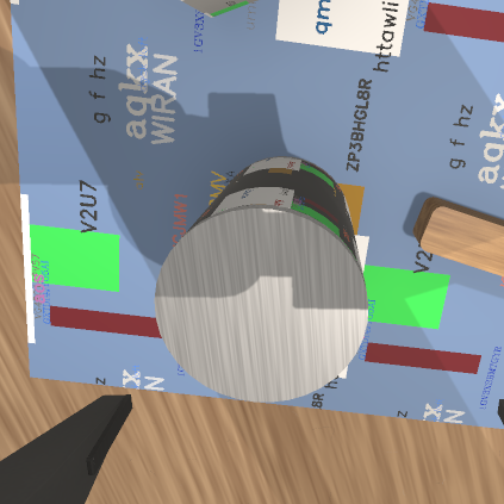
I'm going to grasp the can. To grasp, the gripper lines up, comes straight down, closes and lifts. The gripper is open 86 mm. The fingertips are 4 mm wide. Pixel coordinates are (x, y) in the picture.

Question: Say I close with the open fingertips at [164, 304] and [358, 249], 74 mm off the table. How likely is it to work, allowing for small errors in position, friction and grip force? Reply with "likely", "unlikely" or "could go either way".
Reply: could go either way
